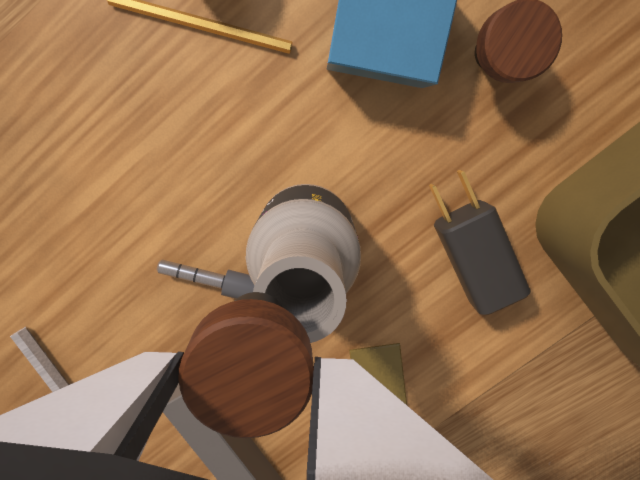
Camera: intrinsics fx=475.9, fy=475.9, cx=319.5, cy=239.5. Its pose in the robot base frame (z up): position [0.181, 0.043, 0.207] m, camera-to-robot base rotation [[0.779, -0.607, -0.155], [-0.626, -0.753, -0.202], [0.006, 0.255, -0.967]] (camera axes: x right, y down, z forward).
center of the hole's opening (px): (299, 301)
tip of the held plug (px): (256, 319)
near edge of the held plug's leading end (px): (261, 292)
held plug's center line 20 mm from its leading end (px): (250, 356)
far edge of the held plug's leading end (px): (251, 346)
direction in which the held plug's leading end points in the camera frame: [-0.07, -0.24, 0.97]
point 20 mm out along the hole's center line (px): (296, 333)

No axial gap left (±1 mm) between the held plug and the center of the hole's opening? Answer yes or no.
no
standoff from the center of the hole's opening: 10 mm
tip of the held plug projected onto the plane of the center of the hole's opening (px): (260, 305)
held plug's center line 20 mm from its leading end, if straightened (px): (245, 358)

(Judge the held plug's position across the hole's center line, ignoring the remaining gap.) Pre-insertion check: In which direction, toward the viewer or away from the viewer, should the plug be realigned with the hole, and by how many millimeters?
Toward the viewer, 3 mm

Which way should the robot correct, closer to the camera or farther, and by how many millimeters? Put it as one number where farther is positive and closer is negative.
-3 mm

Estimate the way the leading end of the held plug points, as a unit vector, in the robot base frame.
[-0.06, 0.03, -1.00]

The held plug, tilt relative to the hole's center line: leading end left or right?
left

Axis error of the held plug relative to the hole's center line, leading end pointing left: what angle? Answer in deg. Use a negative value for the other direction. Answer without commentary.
3

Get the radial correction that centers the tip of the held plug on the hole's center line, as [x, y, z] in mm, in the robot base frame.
[9.1, -5.8, 0.0]

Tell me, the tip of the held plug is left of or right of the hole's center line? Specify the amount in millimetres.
10 mm left

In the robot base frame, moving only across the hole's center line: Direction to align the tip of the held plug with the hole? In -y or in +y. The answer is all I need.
-y

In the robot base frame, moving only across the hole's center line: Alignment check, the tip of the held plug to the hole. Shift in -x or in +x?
+x

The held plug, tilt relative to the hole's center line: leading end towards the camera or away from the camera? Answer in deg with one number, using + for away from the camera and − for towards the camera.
1

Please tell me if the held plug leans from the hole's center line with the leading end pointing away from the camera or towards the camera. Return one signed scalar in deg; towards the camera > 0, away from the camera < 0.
-1
